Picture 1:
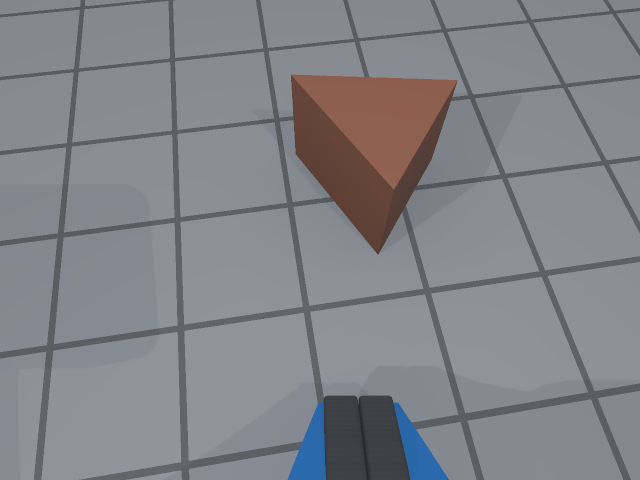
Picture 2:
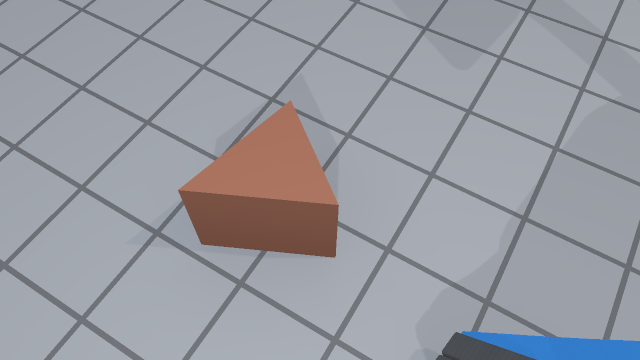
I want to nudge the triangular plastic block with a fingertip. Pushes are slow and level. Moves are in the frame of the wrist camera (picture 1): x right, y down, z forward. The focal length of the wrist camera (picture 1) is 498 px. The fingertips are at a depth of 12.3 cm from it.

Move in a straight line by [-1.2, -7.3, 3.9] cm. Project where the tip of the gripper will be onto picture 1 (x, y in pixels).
[312, 146]

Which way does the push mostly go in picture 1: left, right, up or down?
up

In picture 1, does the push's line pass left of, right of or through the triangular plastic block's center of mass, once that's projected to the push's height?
Left of it

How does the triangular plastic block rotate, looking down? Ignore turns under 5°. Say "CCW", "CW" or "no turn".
CW

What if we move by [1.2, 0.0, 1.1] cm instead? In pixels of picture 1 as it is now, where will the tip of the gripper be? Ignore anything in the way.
[397, 399]

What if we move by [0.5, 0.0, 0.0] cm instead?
[378, 413]

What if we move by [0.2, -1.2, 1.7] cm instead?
[360, 351]
